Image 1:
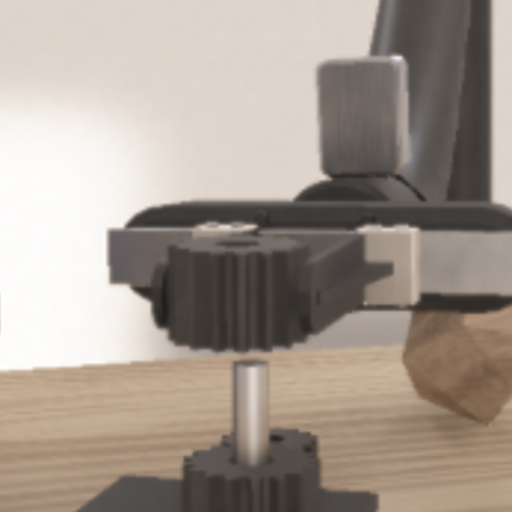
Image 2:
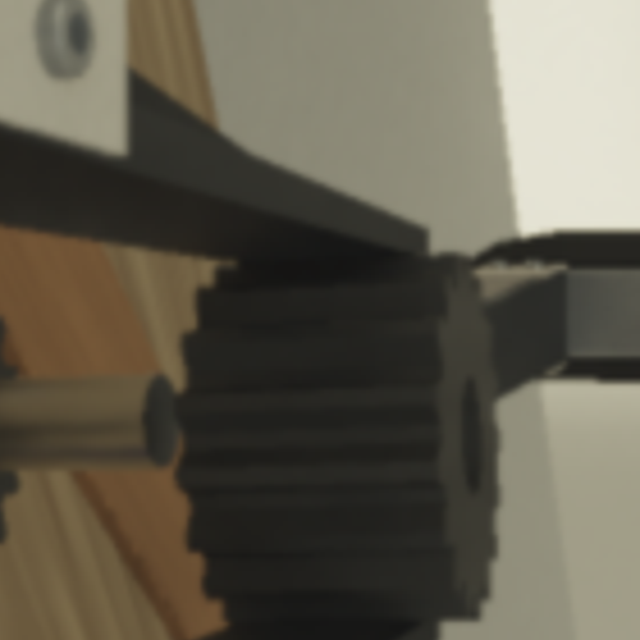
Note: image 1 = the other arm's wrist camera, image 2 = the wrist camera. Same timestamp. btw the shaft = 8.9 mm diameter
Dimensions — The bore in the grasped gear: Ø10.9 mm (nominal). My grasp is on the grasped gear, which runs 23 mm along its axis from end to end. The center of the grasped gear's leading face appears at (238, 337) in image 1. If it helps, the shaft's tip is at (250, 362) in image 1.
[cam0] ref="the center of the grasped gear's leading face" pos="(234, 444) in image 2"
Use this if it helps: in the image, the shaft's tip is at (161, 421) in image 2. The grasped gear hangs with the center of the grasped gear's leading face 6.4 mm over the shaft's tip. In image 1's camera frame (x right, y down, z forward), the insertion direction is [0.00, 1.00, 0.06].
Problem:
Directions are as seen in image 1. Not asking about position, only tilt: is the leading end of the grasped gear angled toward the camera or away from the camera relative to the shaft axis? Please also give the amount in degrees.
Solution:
away, 3°

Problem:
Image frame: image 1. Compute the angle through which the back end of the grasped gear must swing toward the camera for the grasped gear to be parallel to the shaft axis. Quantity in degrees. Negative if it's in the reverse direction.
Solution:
-3
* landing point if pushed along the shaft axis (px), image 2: (171, 446)
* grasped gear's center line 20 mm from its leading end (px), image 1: (238, 254)

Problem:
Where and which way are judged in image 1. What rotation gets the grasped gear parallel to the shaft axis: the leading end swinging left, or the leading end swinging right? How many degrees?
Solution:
0°
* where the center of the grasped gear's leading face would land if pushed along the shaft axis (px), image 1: (238, 364)

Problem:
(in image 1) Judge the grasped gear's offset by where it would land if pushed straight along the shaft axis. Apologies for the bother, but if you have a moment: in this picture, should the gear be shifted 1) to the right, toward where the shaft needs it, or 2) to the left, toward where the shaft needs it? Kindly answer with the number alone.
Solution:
1

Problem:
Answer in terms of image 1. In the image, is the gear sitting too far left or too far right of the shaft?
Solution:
Left
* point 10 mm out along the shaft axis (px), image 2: (261, 419)
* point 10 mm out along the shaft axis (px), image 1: (250, 321)

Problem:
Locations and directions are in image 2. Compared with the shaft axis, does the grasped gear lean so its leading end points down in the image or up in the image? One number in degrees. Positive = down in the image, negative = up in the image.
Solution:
+1
